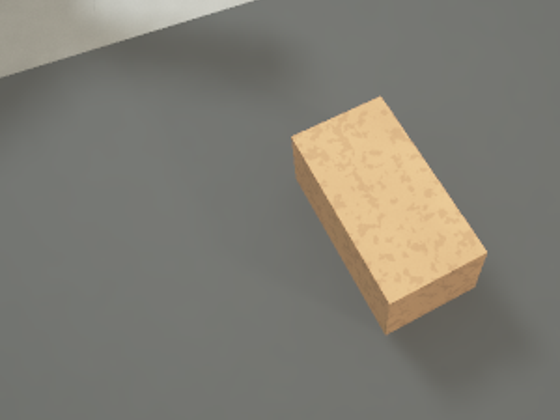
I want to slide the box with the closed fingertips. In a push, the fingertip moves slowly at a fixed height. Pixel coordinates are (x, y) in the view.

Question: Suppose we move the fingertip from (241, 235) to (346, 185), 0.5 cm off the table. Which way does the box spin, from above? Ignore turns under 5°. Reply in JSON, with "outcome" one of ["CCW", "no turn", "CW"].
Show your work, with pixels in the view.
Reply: In the view, it goes mostly right.
The center of mass is at (383, 212). Projected to the push's height, it's at (381, 225).
The push's line passes above the center of mass.
Pushing right, above the center of mass, turns it clockwise.
Answer: {"outcome": "CW"}
